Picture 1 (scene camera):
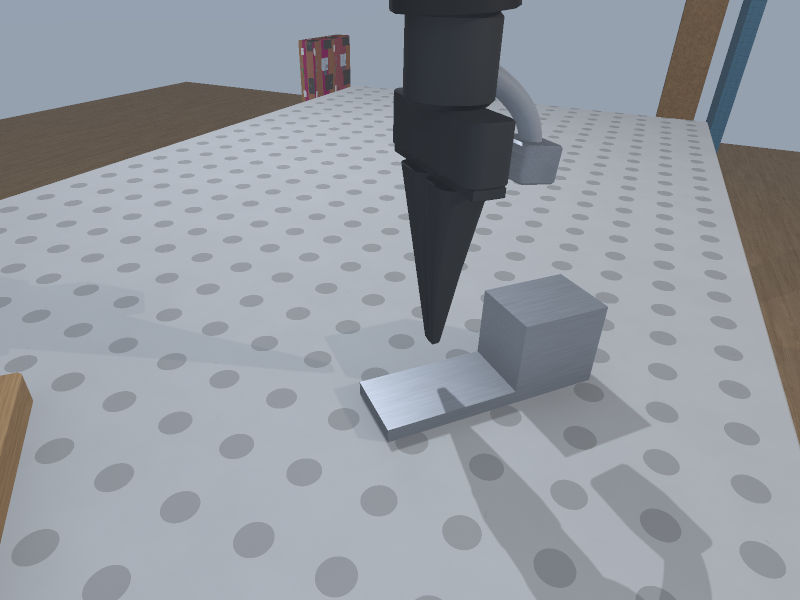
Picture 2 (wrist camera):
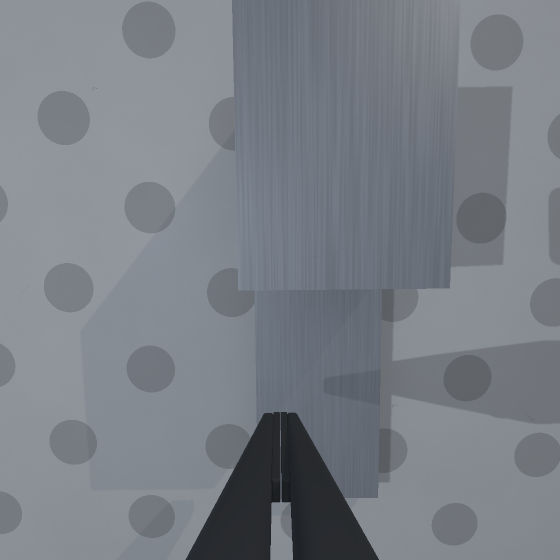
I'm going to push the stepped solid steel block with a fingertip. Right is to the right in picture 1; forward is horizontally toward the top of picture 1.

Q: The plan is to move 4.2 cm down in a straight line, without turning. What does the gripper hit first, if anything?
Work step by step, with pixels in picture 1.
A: Path of the gripper's tip: (432, 340) to (429, 387)
Height above the table: 3.9 cm to -0.3 cm
After 3.0 cm, a finger hits the stepped solid steel block at (434, 374).
Answer: The stepped solid steel block
